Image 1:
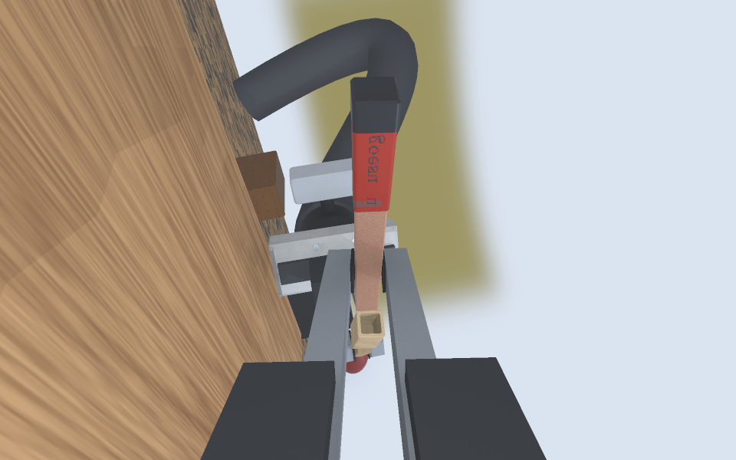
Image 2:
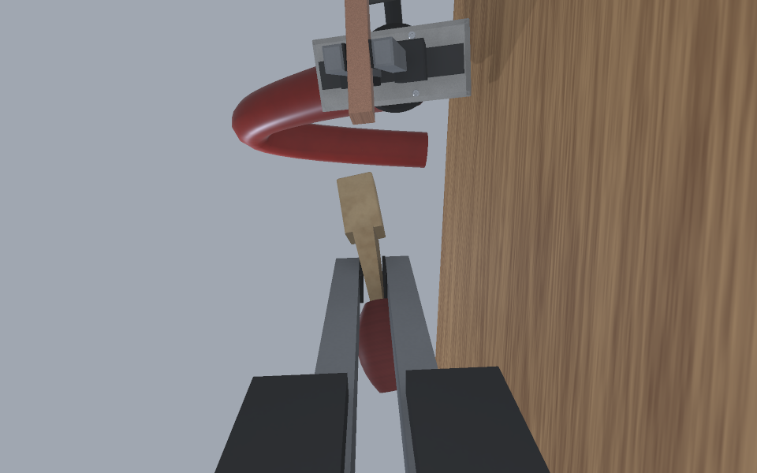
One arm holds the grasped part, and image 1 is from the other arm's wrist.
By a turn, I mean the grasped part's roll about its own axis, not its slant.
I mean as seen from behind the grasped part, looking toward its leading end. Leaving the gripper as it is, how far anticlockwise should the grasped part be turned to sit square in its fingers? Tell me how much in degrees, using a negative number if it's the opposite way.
-7.0

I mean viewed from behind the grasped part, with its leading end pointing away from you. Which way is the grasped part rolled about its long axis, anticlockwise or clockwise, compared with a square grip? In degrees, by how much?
anticlockwise, 7.0°

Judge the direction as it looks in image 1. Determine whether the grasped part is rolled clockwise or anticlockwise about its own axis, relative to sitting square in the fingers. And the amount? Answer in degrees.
clockwise, 7.0°

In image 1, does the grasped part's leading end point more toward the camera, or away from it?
toward

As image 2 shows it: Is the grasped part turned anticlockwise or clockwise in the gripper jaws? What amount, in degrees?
anticlockwise, 7.0°
